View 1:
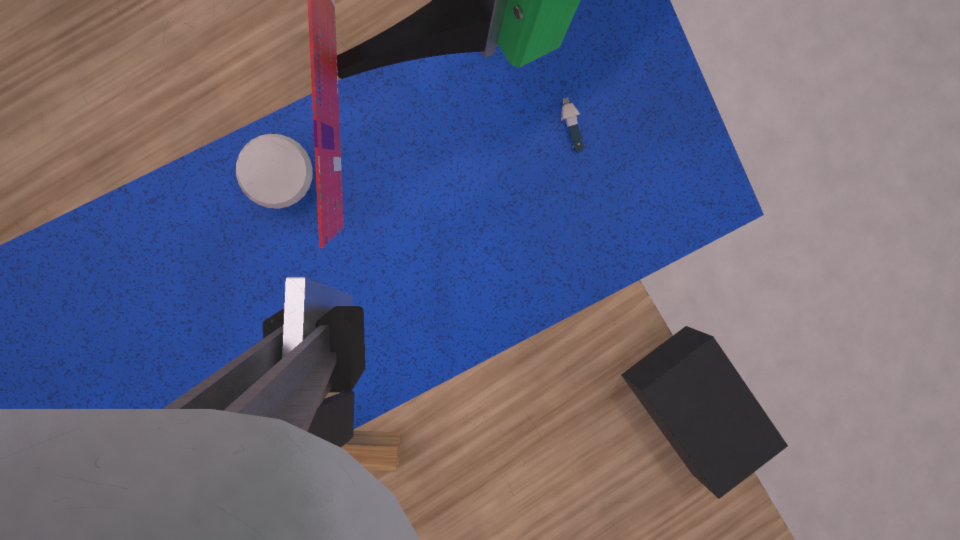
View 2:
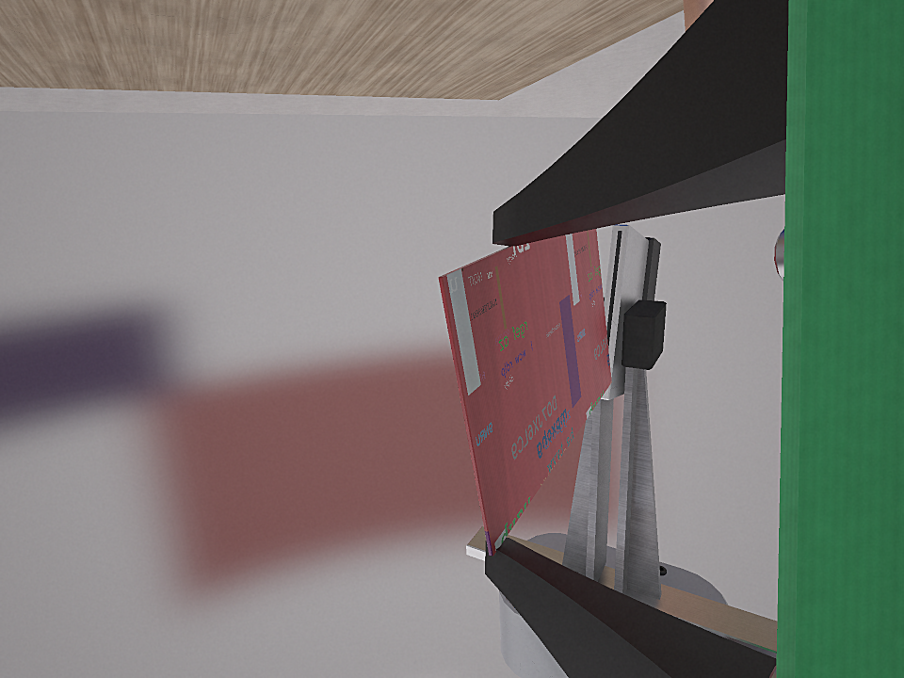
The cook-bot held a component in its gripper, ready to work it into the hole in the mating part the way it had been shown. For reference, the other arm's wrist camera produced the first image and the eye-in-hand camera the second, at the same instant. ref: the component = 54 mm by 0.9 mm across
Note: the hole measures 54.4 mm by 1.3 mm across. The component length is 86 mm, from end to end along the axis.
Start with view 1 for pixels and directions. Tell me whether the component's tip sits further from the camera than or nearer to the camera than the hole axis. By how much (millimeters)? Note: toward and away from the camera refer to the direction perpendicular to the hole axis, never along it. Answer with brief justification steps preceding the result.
View 1: tip at (333, 236), hole at (324, 287)
View 2: tip at (602, 299), hole at (610, 312)
Let g be the gap along the axis, d the offset away from view 1's camera, and s the offset to the right in view 1
s ≈ 2.2 mm
In view 1 it looks 17.2 mm out along the axis: 1.0 g - 0.09 d = 17.2
In view 2 it looks -3.5 mm across the axis (down is positive): -0.95 d - 0.32 s = -3.5
Solving: g = 17.5 mm, d = 2.9 mm
Answer: 2.9 mm further
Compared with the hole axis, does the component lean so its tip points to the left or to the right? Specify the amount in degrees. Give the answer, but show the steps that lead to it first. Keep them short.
Tip at (333, 236)
50 mm back along its center line: (326, 82)
If it were straight, that would be at (338, 96)
The difference has a component of 12.0 px to the left
At about 3.08 px/mm, that's 12.0 / 3.08 = 3.9 mm
Its back end leans asin(3.9 / 50) = 4° that way, so its tip points to the right
Answer: 4° right
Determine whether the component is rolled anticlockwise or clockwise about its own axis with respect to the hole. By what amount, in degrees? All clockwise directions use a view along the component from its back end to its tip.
7° anticlockwise
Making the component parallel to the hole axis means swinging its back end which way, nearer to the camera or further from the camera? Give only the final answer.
Further
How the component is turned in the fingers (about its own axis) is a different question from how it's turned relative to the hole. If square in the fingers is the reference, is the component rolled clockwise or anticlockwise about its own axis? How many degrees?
1° anticlockwise
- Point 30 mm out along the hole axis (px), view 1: (327, 198)
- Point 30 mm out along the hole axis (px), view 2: (584, 309)
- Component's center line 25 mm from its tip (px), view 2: (576, 324)
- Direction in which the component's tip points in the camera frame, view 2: [0.50, -0.32, 0.80]
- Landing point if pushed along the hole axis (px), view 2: (616, 302)
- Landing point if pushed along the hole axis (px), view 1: (331, 288)
